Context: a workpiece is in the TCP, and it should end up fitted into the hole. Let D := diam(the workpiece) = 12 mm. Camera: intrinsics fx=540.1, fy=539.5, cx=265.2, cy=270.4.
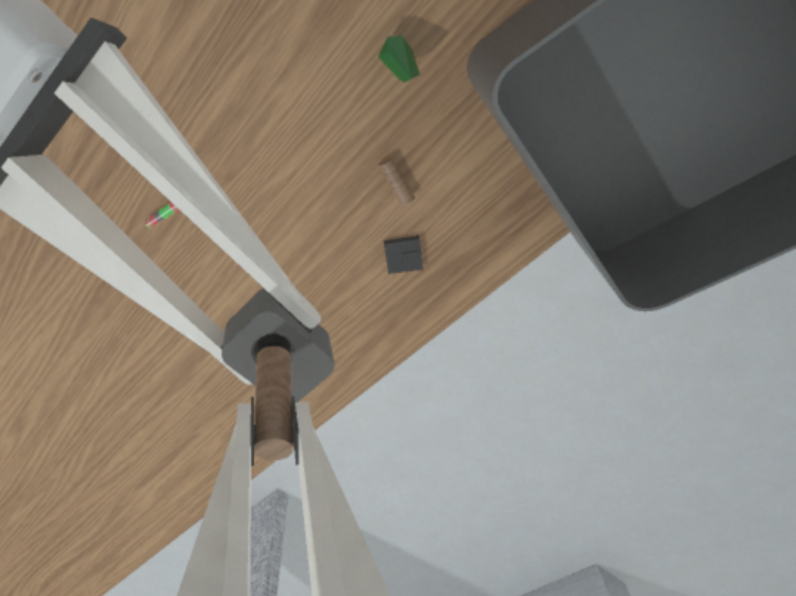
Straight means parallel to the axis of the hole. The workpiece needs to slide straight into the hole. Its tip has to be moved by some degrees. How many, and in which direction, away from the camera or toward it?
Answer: 16 degrees, away from the camera.
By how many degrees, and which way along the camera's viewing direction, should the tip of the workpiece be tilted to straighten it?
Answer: 16° away from the camera
